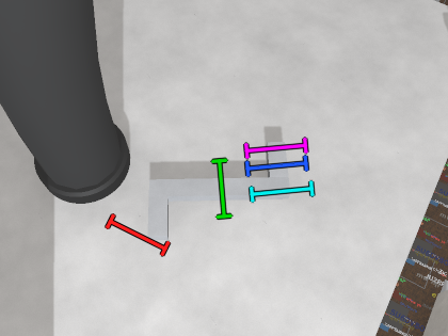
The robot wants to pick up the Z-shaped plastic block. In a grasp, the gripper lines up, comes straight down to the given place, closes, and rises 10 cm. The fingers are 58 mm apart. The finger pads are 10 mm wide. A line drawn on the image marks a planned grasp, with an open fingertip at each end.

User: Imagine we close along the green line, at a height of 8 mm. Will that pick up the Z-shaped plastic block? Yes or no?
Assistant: Yes
